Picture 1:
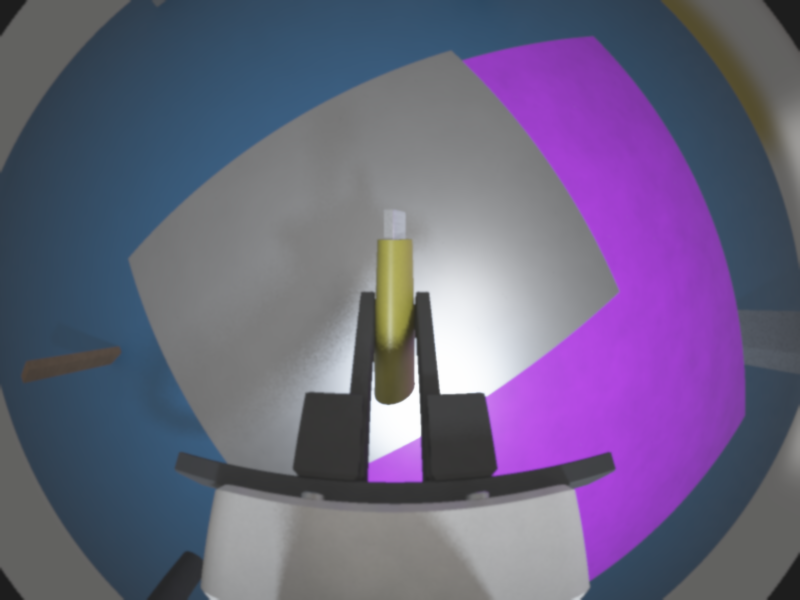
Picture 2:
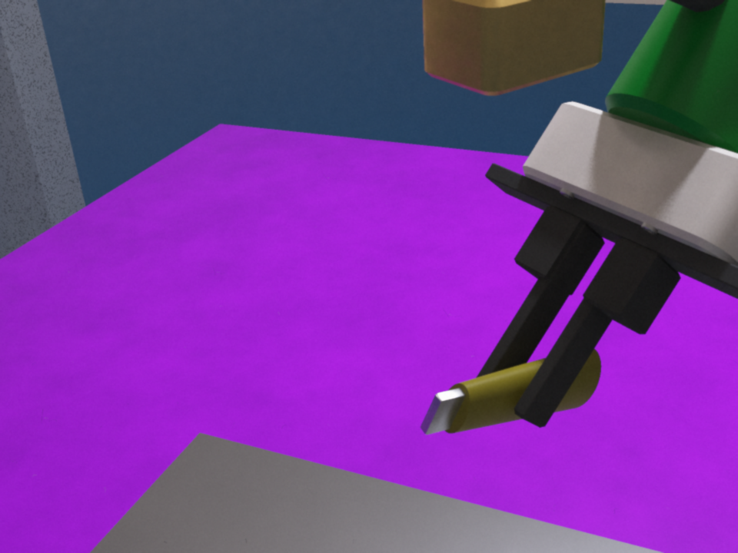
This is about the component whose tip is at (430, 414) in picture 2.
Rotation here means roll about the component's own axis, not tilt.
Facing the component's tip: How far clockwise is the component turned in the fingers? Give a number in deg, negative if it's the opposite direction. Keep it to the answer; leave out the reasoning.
+16.4
